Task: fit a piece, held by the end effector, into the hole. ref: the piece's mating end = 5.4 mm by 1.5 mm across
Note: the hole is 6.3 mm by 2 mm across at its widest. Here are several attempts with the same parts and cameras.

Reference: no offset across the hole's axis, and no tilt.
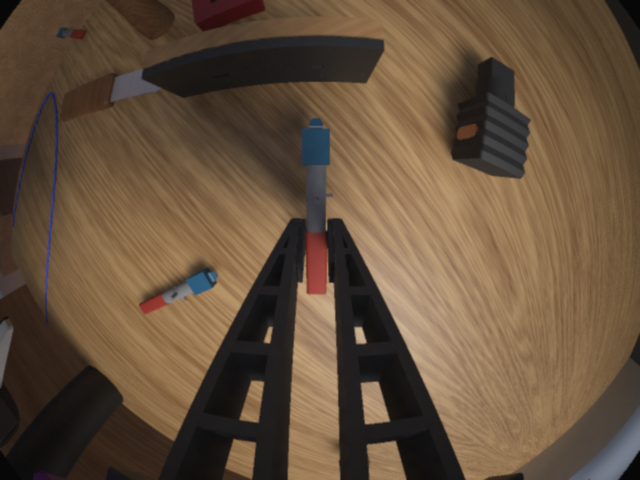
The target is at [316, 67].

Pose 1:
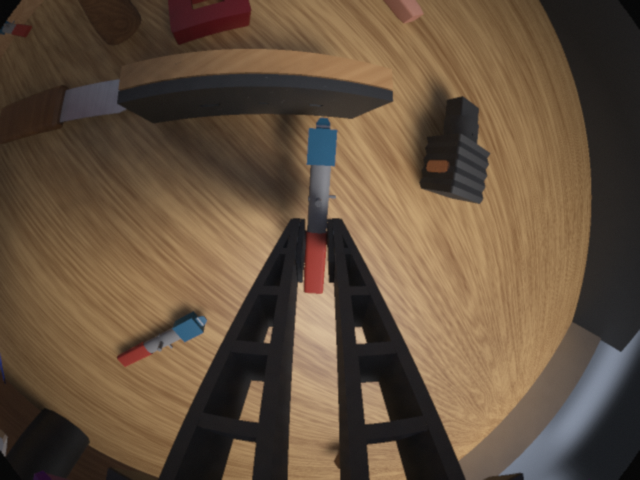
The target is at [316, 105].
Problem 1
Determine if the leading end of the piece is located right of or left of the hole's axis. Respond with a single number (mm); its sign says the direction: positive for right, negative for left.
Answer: +2.9

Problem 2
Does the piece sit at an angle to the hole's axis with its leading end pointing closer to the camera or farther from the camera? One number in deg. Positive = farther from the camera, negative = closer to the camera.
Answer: -3

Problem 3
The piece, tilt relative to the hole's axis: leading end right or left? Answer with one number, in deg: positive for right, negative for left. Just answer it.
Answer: +4

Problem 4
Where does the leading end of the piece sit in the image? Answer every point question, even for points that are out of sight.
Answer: [323, 117]

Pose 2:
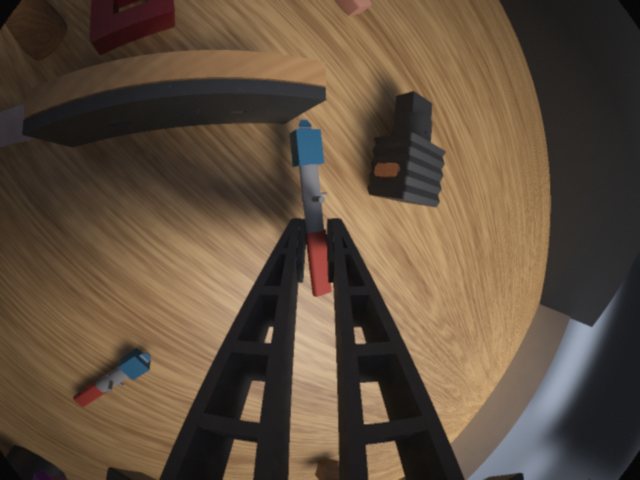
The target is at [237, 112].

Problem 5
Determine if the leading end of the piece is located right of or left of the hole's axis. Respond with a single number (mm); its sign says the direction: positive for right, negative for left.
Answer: +23.6

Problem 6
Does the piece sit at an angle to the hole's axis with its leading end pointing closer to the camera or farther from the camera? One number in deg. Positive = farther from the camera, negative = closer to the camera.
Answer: +2

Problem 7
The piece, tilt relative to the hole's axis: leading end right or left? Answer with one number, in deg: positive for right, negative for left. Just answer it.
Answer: -4

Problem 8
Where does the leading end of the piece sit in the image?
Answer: [303, 119]

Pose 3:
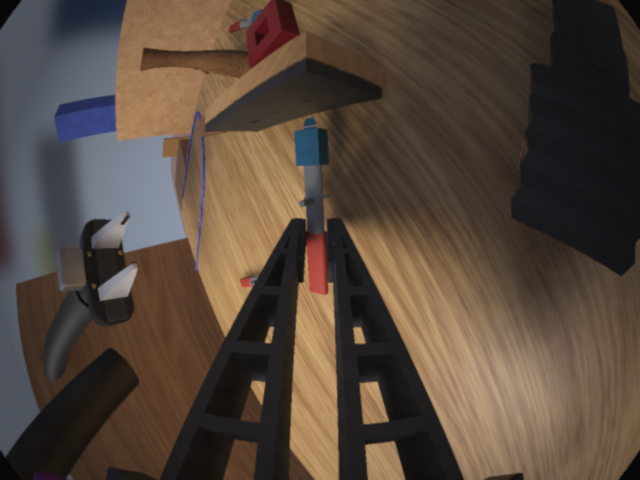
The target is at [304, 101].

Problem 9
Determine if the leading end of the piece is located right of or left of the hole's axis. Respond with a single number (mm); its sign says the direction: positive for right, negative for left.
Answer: +2.0

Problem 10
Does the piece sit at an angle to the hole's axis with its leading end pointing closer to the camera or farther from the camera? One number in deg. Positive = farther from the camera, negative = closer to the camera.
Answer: -1

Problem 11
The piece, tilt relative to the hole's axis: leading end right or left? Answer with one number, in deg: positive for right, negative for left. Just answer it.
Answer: -1

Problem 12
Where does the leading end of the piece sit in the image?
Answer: [310, 117]

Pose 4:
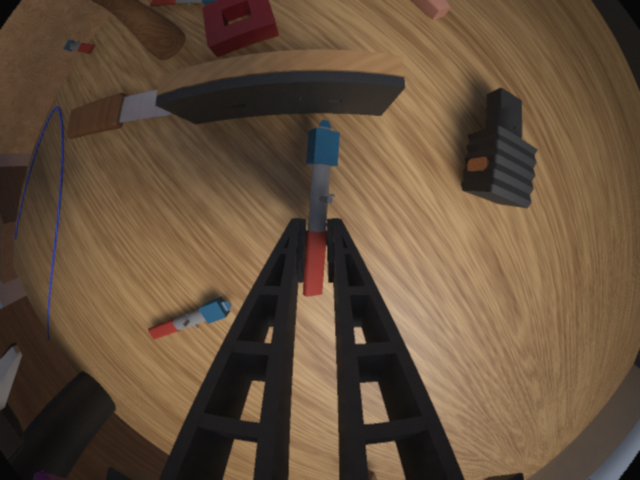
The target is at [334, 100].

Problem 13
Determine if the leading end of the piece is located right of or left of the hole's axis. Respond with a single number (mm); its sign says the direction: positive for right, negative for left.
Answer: -3.9

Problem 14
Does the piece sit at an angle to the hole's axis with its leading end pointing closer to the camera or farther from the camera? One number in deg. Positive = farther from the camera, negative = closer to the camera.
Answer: 0

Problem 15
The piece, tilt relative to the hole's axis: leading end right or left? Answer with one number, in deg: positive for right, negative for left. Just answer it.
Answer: +4

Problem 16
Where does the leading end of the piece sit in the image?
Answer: [325, 120]

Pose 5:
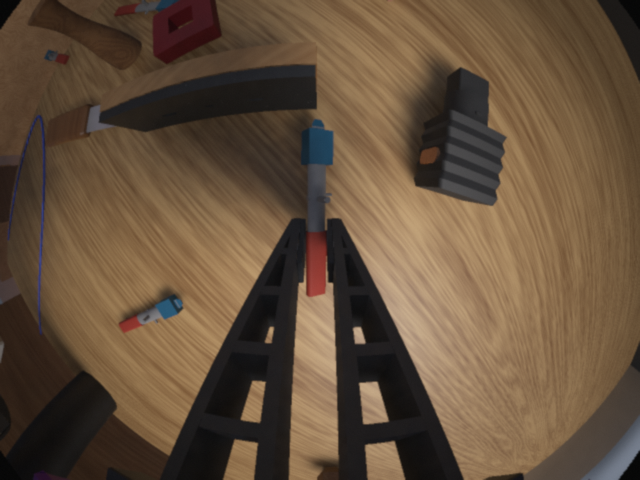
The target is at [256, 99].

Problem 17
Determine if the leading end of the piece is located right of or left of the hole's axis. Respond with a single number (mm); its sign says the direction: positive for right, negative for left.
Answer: +24.0

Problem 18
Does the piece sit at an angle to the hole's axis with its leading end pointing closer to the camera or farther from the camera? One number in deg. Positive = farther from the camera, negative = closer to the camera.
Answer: +1

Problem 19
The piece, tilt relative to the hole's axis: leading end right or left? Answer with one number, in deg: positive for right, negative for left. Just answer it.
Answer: +1

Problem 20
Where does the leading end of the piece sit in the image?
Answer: [317, 119]

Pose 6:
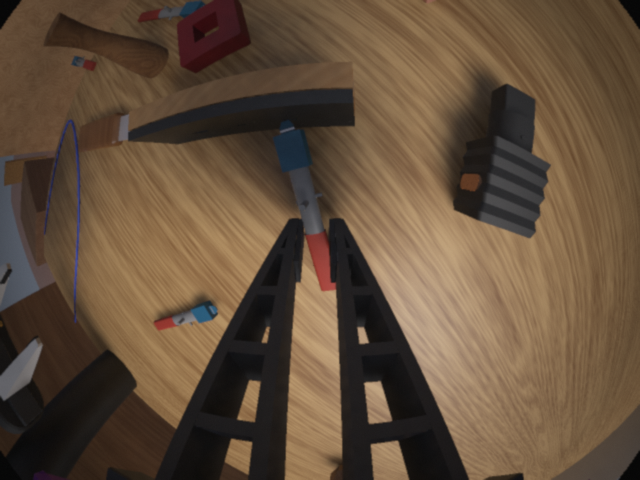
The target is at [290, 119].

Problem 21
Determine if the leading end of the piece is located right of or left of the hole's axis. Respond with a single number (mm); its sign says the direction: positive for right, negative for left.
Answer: -1.7

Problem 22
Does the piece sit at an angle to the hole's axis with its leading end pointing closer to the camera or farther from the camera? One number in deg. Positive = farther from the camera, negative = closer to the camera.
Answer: -4

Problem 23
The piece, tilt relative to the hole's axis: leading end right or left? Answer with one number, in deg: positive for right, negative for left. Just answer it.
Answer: -15

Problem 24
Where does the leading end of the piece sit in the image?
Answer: [285, 121]

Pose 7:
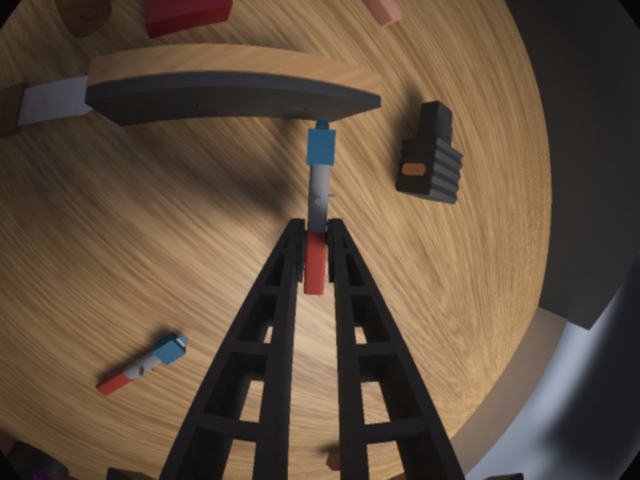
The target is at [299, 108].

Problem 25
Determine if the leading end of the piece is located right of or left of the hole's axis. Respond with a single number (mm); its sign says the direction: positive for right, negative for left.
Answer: +8.6

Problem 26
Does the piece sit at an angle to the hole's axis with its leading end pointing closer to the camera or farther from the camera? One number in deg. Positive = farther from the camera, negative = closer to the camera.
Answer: +1

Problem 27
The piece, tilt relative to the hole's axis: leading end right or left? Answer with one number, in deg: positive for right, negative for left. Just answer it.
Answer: +3

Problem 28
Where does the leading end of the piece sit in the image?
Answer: [322, 118]
